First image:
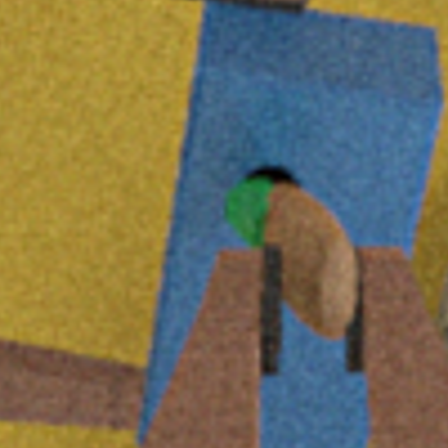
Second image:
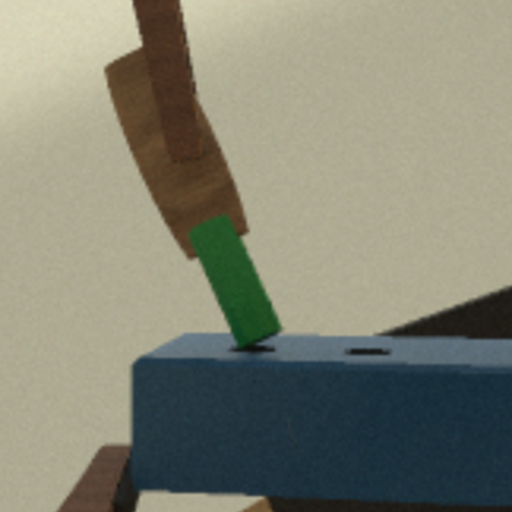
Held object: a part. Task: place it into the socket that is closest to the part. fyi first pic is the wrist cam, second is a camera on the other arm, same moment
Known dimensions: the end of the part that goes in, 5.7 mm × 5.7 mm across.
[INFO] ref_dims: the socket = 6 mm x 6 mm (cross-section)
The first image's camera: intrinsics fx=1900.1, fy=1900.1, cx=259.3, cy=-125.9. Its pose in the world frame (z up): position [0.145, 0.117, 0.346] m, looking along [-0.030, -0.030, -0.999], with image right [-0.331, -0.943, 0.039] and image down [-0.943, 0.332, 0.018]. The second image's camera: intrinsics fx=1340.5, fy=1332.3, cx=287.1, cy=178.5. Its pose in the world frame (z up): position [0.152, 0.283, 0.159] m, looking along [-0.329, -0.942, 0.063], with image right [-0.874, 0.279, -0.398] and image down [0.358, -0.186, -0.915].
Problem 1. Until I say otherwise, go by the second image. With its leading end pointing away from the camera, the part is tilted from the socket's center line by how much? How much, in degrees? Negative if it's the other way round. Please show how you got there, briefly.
If it were straight, the part would be seen about 82° from end-on
It's seen about 96° from end-on
Its back end leans 96 - 82 = 14° away from the camera, so its leading end points toward the camera
Answer: -14
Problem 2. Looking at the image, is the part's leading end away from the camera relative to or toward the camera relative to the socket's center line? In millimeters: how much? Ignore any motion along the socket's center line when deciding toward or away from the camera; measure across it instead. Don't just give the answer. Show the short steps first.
The second image: leading end at (261,339), socket at (252,349)
The first image: leading end at (252,207), socket at (270,189)
Let g be the gap along the axis, d the offset away from the second image's camera, and s the offset to the right in the second image
s ≈ 1.1 mm
In the second image it looks 1.2 mm out along the axis: 0.99 g + 0.14 d = 1.2
In the first image it looks -1.8 mm across the axis (right is positive): 1.0 d + 0.07 s = -1.8
Solving: g = 1.5 mm, d = -1.9 mm
Answer: 1.9 mm toward
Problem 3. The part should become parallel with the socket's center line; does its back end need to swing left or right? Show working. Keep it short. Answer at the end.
Leading end at (261,339)
30 mm back along its center line: (165,126)
If it were straight, that would be at (261,97)
The difference has a component of 98.1 px left
At about 7.98 px/mm, that's 98.1 / 7.98 = 12.3 mm
Its back end leans asin(12.3 / 30) = 24° that way, so its leading end points right
Answer: Right
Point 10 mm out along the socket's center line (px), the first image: (268,247)
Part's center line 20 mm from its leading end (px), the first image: (290,242)
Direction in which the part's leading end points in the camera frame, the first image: [-0.18, 0.01, 0.98]
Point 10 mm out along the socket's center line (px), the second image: (252,269)
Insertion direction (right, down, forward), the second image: [0.00, 1.00, 0.01]
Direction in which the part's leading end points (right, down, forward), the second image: [0.41, 0.89, -0.20]
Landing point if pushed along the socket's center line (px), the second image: (261,351)
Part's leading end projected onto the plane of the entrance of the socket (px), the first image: (252,198)
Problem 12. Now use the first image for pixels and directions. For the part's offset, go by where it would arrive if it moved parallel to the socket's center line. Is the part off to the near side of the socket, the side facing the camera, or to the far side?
far
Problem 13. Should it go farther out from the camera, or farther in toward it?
Farther in toward the camera, 1.2 mm.
